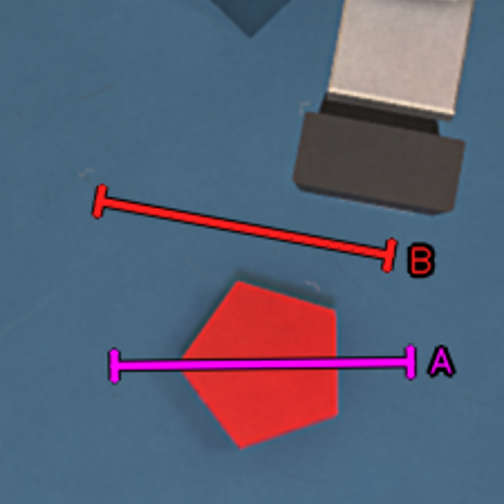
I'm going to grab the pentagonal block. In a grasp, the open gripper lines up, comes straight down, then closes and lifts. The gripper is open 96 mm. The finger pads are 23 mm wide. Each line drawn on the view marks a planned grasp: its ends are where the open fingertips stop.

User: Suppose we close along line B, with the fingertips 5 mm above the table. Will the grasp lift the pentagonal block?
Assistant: No
